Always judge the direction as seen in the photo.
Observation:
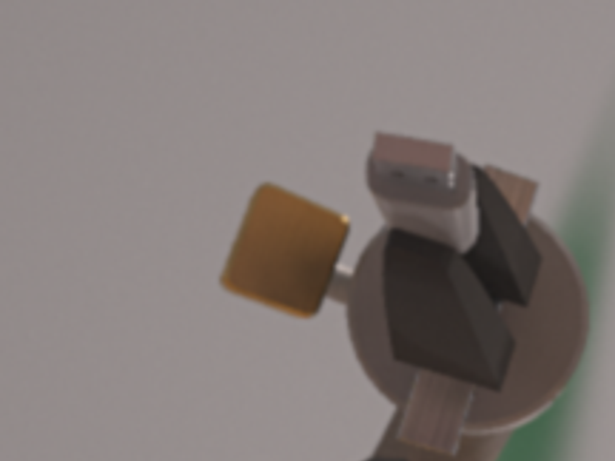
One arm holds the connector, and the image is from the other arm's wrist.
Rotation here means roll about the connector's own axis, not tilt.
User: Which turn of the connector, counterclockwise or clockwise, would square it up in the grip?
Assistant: Clockwise
